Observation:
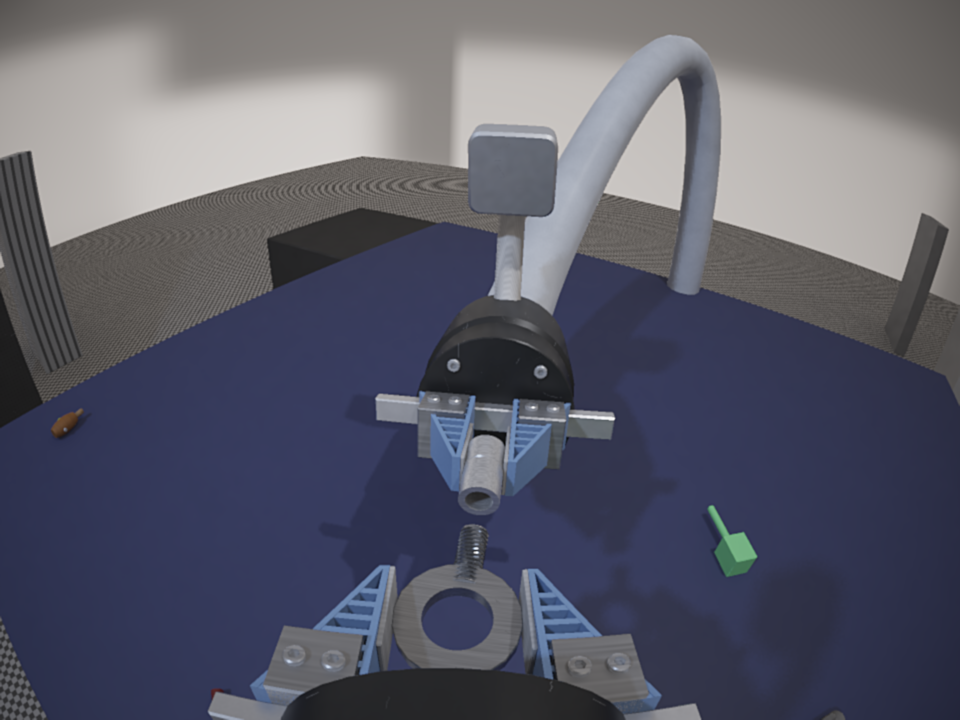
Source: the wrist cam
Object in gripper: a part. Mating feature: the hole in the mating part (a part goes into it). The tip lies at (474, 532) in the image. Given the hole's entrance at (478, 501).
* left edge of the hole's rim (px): (464, 499)
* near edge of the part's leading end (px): (476, 524)
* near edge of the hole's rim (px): (480, 491)
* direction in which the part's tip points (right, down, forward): [0.17, -0.57, 0.80]
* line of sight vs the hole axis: 47°
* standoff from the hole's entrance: 1.26 cm
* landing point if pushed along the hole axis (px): (479, 499)
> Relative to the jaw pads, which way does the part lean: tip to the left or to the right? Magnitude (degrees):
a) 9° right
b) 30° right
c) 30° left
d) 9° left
a
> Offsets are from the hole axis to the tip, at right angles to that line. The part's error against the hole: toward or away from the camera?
Toward
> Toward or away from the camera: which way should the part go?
Away from the camera
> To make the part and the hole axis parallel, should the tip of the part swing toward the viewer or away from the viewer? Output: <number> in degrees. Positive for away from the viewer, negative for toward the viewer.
5
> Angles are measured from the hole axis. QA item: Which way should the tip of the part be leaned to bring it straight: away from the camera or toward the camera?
The tip should be leaned 5° away from the camera.
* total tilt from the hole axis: 5°
